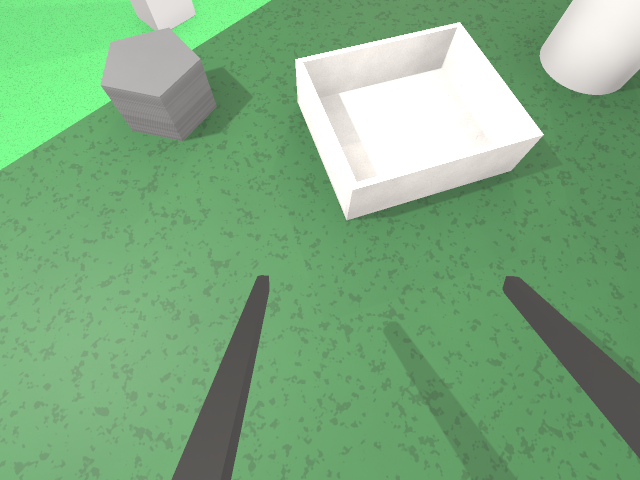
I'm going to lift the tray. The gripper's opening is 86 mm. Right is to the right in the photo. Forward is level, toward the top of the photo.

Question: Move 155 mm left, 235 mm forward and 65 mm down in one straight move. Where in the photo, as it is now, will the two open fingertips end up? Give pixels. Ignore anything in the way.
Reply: (102, 20) and (210, 21)

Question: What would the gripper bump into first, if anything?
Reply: The pentagonal block

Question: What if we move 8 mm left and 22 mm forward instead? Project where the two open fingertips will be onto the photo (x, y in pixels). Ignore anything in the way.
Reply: (250, 227) and (471, 229)

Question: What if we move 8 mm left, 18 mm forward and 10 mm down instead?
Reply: (256, 246) and (464, 247)
